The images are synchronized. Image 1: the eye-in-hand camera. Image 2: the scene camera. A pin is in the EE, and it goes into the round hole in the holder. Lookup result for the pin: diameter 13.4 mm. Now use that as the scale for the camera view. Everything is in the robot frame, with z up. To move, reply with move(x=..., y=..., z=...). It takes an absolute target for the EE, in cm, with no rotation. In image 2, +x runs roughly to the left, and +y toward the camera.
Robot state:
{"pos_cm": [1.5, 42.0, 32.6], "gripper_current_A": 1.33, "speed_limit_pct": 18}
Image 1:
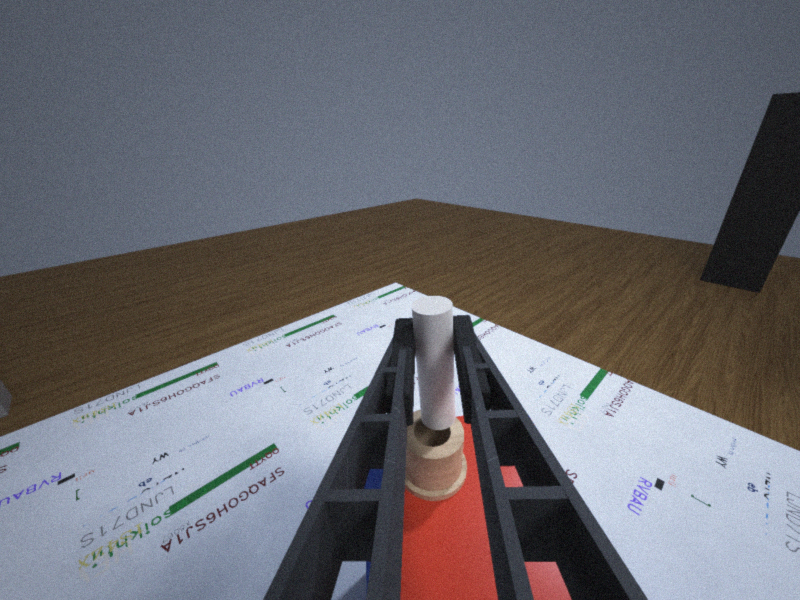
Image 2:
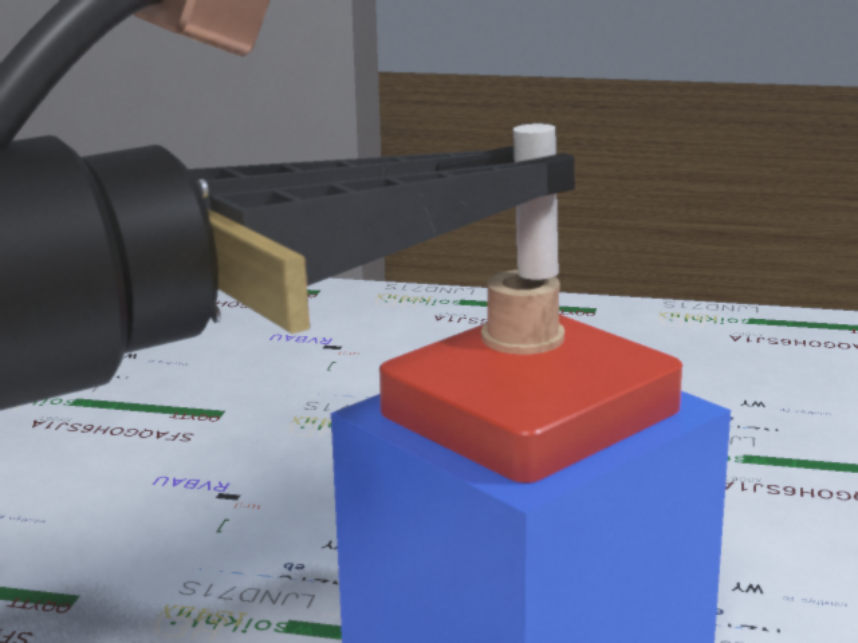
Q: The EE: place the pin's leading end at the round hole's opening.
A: move(x=2.0, y=42.0, z=32.3)

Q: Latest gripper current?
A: 1.33 A
